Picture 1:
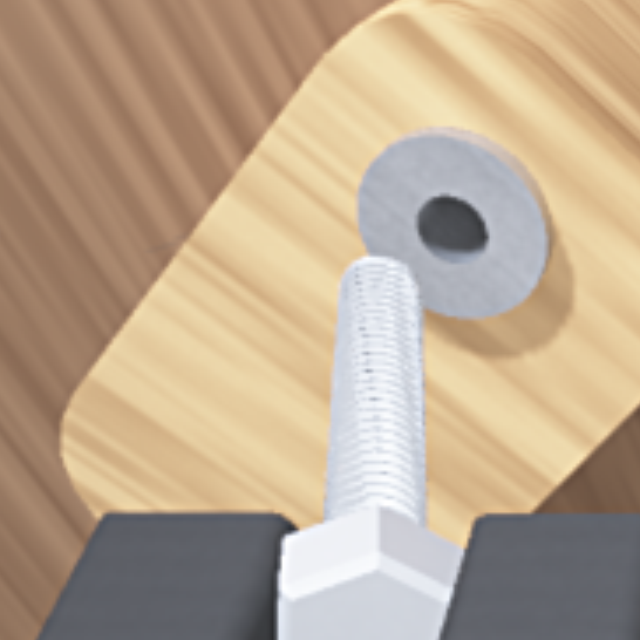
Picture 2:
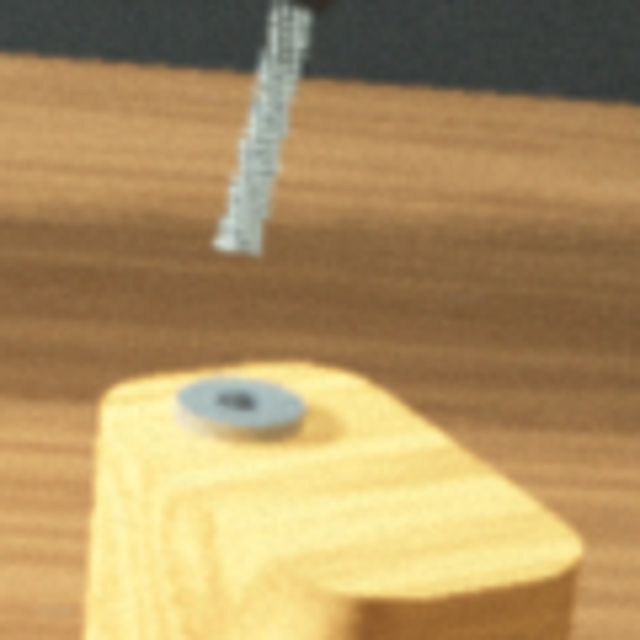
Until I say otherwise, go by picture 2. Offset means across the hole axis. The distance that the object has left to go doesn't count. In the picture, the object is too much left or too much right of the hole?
Too much left
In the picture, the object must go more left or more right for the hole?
More right
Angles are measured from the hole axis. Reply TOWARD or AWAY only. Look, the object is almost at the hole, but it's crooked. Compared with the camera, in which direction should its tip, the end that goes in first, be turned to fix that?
AWAY
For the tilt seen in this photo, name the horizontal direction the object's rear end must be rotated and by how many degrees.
Left, 8°
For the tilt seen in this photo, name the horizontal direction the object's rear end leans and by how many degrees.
Right, 8°
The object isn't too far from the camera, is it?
Yes, it is.
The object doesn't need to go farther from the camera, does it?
No, it doesn't.
